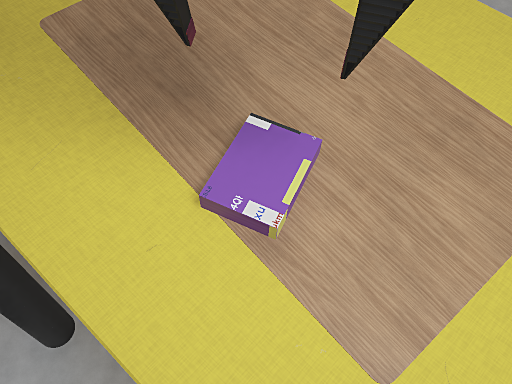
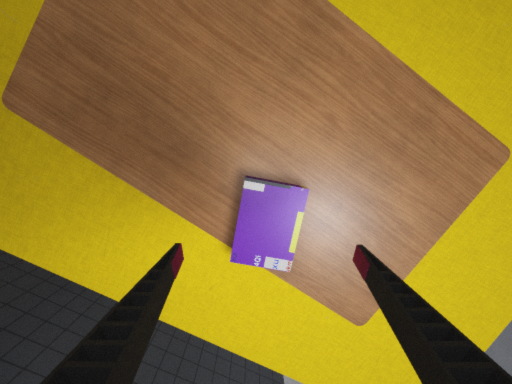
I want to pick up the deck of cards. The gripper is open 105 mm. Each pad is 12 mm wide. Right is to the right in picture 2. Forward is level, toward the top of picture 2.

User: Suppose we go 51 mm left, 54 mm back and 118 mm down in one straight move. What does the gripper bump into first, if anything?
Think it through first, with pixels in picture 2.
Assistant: Path of the gripper's tip: (268, 251) to (218, 249)
Height above the table: 123 mm to 5 mm
After 121 mm, a finger hits the deck of cards at (269, 254).
Answer: The deck of cards
